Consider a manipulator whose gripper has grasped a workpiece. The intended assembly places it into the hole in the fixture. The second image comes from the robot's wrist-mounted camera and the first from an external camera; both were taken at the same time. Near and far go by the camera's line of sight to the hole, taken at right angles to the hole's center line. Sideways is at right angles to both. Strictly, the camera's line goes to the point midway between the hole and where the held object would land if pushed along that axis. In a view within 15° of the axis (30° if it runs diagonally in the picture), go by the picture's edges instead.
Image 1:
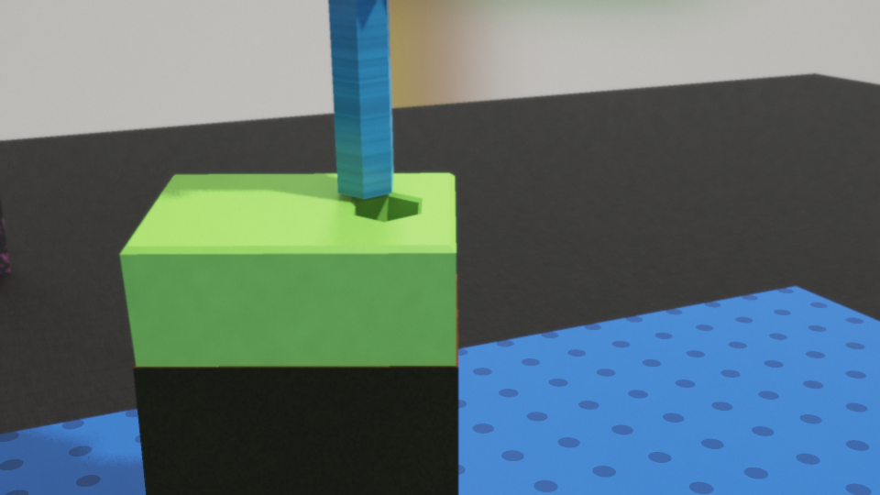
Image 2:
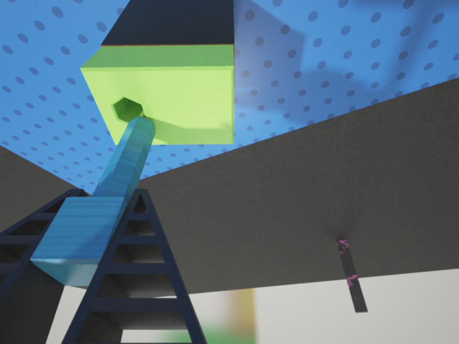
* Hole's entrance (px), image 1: [386, 206]
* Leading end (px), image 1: [366, 187]
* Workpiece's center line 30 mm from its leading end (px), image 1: [360, 47]
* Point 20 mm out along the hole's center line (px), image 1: [383, 112]
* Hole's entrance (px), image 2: [129, 112]
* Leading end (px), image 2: [142, 127]
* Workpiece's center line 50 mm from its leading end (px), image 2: [106, 213]
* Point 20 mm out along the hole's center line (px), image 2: [115, 139]
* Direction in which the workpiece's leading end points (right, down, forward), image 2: [0.00, -0.72, 0.69]
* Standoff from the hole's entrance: 1 mm
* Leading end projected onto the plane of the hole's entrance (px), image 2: [143, 125]
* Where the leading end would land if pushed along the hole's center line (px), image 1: [366, 193]

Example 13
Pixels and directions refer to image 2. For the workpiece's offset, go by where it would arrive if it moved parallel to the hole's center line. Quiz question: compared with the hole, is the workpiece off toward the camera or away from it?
Away from it

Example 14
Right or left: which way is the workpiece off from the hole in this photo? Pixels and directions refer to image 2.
It's off to the right.

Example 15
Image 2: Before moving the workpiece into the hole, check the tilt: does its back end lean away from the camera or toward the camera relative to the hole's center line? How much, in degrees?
0.0°
